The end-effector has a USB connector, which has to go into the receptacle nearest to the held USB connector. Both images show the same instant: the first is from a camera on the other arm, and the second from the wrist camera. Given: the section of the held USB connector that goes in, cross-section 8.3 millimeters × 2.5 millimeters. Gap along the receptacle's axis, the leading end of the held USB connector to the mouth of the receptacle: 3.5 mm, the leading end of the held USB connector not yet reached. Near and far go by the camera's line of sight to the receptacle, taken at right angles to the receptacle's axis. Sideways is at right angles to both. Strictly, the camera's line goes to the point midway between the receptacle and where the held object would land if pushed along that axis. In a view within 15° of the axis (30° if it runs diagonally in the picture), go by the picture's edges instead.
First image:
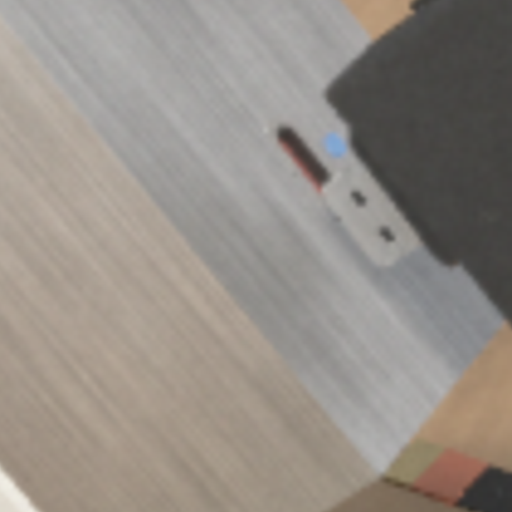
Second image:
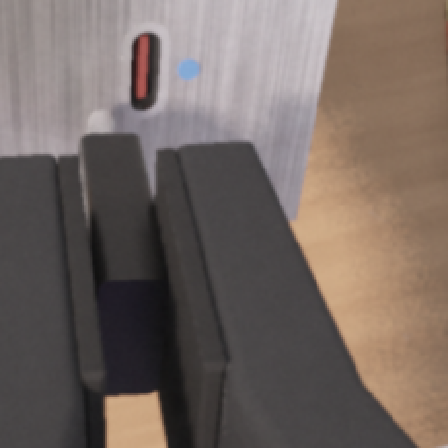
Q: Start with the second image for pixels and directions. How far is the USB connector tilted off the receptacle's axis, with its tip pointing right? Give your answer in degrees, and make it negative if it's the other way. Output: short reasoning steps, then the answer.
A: Tip at (99, 145)
20 mm back along its center line: (122, 291)
If it were straight, that would be at (147, 286)
The difference has a component of 25.2 px left
At about 12.27 px/mm, that's 25.2 / 12.27 = 2.1 mm
Its tail end leans asin(2.1 / 20) = 6° that way, so its tip points right
So: 6

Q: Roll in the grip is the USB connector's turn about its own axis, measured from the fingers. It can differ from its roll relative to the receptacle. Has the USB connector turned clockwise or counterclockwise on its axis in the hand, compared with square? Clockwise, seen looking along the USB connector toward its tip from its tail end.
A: Clockwise

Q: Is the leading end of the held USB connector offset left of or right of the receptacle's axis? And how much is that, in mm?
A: Left, 6.5 mm

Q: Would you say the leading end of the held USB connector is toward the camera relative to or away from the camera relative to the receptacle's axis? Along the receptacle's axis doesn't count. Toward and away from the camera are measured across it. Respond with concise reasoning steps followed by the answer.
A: The second image: tip at (99, 145), receptacle at (144, 72)
The first image: tip at (355, 225), receptacle at (311, 168)
Let g be the gap along the axis, d the offset away from the second image's camera, and s the offset to the right in the second image
s ≈ -6.5 mm
In the second image it looks 4.5 mm out along the axis: 0.57 g + 0.82 d + 0.05 s = 4.5
In the first image it looks 0.1 mm out along the axis: 0.8 g + 0.25 d + 0.55 s = 0.1
Solving: g = 3.5 mm, d = 3.4 mm
So: Away
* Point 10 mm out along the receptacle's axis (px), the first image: (392, 108)
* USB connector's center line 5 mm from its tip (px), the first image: (393, 200)
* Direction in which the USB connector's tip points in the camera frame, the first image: [-0.65, 0.33, 0.69]
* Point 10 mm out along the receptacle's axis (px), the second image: (170, 132)
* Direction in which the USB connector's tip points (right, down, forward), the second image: [-0.10, -0.69, 0.72]
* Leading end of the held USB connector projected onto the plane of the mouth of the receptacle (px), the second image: (92, 124)
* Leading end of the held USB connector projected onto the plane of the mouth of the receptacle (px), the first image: (326, 246)

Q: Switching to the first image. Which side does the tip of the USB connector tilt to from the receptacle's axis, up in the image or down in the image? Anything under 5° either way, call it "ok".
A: ok

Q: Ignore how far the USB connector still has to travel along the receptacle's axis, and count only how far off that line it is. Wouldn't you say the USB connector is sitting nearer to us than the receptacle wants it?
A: Yes

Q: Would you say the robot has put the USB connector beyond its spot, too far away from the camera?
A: No
